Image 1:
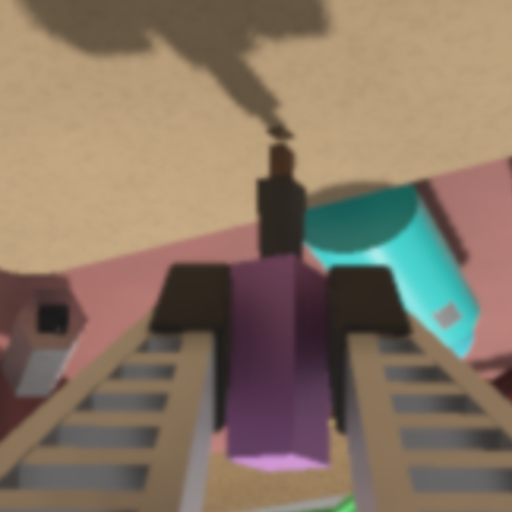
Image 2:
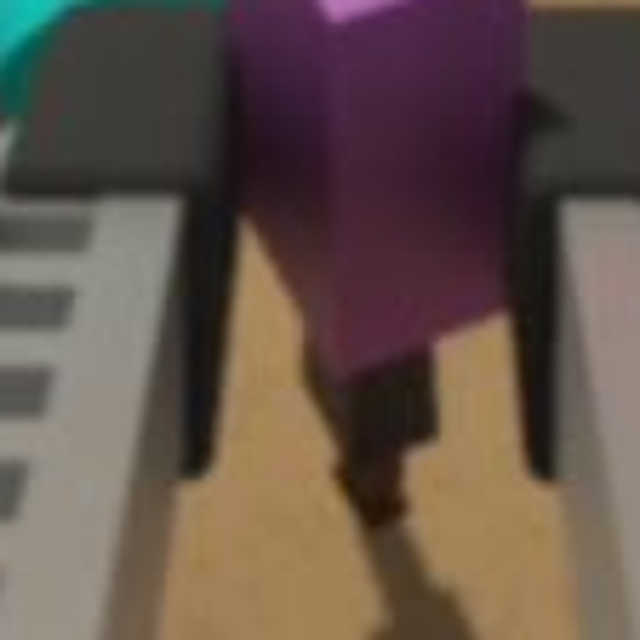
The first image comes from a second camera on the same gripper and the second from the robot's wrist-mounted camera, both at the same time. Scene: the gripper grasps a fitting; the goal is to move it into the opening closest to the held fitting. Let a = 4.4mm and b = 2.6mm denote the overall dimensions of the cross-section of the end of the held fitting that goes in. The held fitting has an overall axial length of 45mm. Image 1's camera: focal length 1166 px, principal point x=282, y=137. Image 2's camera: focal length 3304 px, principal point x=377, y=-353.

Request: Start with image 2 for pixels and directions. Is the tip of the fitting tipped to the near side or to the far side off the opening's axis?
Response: near side
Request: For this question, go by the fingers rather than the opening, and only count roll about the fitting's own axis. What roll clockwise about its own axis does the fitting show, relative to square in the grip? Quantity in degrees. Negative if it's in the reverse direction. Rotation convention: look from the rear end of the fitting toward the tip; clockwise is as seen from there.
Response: -25
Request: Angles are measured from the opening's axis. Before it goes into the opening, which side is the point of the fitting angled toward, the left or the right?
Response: It's angled toward the left.
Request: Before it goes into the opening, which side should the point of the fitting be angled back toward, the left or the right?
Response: It should be angled back toward the right.
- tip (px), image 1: x=281, y=148
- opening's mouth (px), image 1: x=280, y=134
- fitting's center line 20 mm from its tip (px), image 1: x=280, y=281
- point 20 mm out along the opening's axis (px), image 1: x=288, y=262
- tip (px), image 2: x=368, y=465
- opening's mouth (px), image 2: x=371, y=488
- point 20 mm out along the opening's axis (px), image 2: x=347, y=281
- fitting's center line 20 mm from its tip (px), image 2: x=370, y=235
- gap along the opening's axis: 2.3 mm
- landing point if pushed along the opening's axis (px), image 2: x=371, y=488
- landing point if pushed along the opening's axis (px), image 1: x=280, y=134
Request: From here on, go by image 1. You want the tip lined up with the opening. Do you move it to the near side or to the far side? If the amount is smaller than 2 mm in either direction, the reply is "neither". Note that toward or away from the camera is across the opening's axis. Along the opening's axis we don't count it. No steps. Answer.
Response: neither
